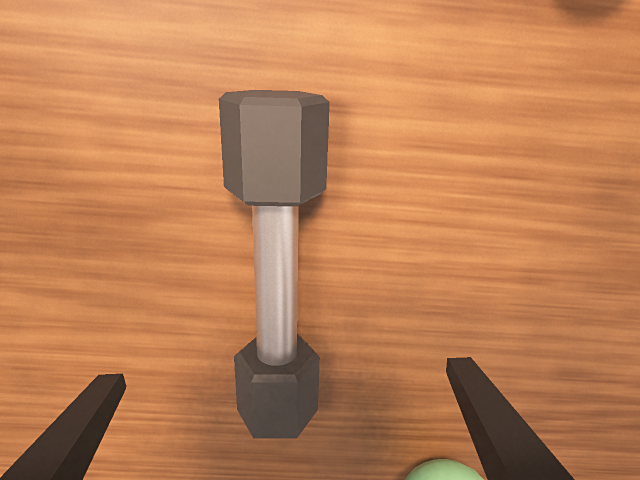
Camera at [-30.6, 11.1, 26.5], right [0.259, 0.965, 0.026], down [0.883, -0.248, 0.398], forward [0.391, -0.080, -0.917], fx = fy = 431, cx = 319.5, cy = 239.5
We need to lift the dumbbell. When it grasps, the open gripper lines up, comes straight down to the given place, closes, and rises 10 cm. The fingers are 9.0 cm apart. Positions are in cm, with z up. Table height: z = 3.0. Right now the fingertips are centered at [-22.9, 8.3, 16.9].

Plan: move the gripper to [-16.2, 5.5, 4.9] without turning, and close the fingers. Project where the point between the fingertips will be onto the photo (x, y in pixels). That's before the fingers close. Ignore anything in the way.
[282, 332]

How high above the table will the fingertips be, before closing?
1.9 cm

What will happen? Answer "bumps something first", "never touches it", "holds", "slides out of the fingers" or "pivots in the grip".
pivots in the grip

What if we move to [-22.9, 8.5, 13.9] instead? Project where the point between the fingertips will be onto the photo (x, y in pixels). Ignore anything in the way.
[293, 312]

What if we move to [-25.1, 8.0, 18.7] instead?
[238, 357]

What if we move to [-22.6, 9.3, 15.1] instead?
[319, 333]

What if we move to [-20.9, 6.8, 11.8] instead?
[270, 333]
